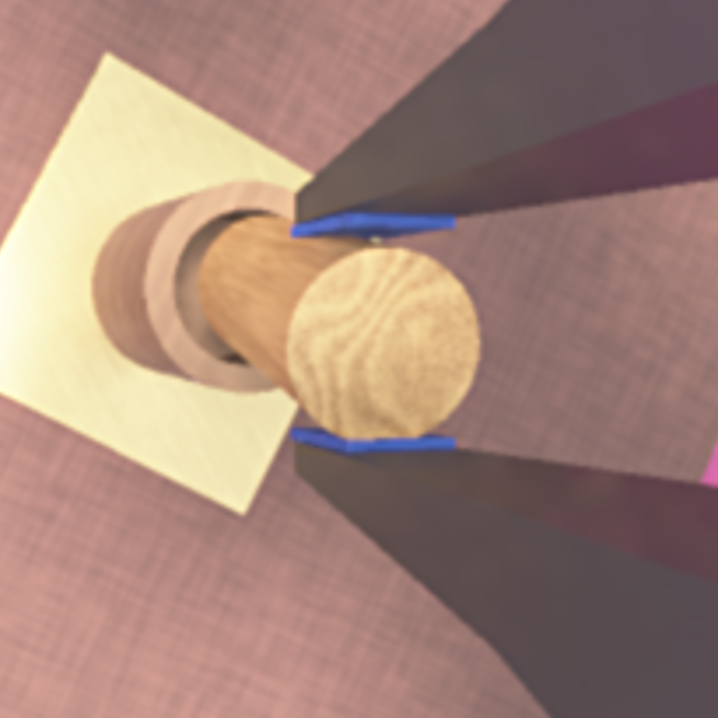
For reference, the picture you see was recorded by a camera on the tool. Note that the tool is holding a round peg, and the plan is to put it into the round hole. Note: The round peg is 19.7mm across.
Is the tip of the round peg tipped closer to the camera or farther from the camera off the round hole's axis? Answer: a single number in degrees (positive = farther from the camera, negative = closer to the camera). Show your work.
Tip at (266, 285)
50 mm back along its center line: (368, 339)
If it were straight, that would be at (415, 282)
The difference has a component of 45.9 px closer to the camera
At about 8.94 px/mm, that's 45.9 / 8.94 = 5.1 mm
Its tail end leans asin(5.1 / 50) = 6° that way, so its tip points farther from the camera
Answer: 6

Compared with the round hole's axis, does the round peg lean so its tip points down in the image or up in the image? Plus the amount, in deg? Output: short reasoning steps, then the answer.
Tip at (266, 285)
50 mm back along its center line: (368, 339)
If it were straight, that would be at (415, 282)
The difference has a component of 56.0 px down in the image
At about 9.66 px/mm, that's 56.0 / 9.66 = 5.8 mm
Its tail end leans asin(5.8 / 50) = 7° that way, so its tip points up in the image
Answer: Up, 7 deg

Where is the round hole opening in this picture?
(250, 287)

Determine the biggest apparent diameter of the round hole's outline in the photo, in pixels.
158 px

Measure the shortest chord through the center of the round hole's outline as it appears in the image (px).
150 px

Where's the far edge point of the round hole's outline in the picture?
(324, 285)

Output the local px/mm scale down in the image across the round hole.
6.8

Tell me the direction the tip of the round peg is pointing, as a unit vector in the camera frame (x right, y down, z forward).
[-0.17, -0.15, 0.97]

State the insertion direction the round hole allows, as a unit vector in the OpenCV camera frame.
[-0.27, -0.03, 0.96]

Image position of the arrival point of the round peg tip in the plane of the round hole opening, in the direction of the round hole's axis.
(250, 285)
